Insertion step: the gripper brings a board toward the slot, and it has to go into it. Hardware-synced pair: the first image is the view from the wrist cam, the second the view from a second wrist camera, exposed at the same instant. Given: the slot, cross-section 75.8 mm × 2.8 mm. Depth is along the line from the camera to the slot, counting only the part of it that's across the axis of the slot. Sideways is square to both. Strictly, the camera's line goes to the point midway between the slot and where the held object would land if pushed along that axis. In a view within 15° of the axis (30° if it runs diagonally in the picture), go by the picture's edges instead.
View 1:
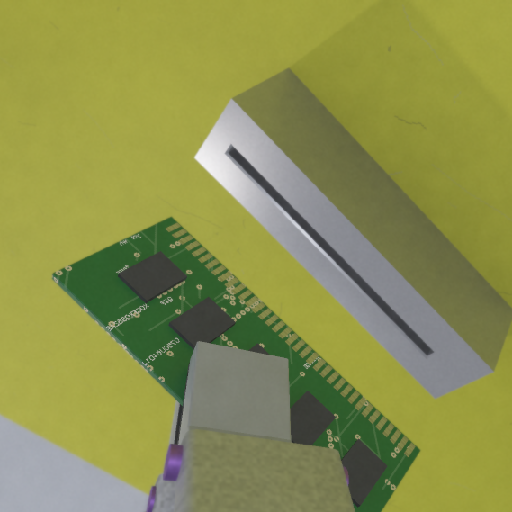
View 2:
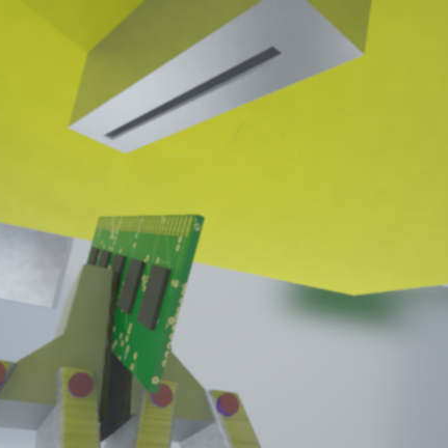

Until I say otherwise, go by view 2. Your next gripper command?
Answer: Swing the board's tail end 3° right and 7° toward the camera, pivoting on its leading end. Roll it 11° clockwise, as seen from its tail end. Shift the board 3 mm right and 5 mm away from the camera. Then slide it straight in.
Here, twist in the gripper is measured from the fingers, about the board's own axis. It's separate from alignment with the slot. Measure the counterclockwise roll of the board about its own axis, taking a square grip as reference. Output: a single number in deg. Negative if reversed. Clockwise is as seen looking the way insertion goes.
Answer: -3
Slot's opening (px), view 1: [333, 256]
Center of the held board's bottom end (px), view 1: [292, 331]
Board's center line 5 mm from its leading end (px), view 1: [278, 343]
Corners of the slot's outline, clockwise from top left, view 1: [232, 148], [432, 352], [425, 356], [228, 155]
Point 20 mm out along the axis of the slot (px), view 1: [298, 298]
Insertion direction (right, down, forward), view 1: [0.43, -0.58, 0.69]
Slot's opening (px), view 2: [170, 105]
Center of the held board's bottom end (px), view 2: [135, 216]
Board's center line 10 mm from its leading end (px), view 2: [124, 255]
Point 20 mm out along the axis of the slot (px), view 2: [155, 175]
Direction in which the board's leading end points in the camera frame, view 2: [0.26, -0.96, 0.05]
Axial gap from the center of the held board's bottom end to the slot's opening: 33 mm
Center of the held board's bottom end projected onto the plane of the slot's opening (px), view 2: [163, 94]
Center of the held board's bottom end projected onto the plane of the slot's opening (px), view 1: [352, 256]
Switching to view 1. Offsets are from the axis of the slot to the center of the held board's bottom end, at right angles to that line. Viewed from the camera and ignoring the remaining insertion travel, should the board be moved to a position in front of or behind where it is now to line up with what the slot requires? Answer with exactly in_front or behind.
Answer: behind
